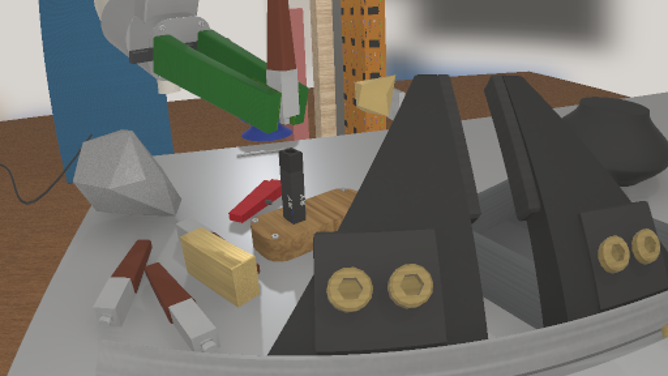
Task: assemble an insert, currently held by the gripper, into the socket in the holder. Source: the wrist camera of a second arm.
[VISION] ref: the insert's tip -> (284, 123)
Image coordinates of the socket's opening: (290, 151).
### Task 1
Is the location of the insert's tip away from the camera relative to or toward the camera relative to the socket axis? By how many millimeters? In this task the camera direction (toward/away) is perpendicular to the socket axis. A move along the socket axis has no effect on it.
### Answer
Can't tell exactly from this view: somewhere between 3 mm toward and 7 mm away. A closer look or another angle would help.
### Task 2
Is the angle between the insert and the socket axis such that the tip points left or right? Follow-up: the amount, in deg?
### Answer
0°
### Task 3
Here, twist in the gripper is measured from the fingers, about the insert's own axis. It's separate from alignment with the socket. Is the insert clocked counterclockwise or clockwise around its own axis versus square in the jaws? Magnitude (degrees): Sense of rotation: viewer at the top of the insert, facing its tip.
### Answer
Unclear from this view: probably between 28° clockwise and 26° counterclockwise. A closer look or another angle would help.
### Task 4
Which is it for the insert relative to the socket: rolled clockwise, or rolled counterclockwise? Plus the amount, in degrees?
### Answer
Can't tell exactly from this view: somewhere between 20° clockwise and 34° counterclockwise. I'd look again from closer, or from another side.
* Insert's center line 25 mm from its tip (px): (282, 79)
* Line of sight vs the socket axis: 71°
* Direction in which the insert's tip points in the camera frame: [0.05, 0.96, 0.26]
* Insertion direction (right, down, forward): [0.05, 0.96, 0.26]
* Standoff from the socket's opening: 17 mm
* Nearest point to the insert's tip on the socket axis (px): (288, 123)
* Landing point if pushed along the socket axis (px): (286, 150)
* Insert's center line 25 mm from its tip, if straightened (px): (282, 79)
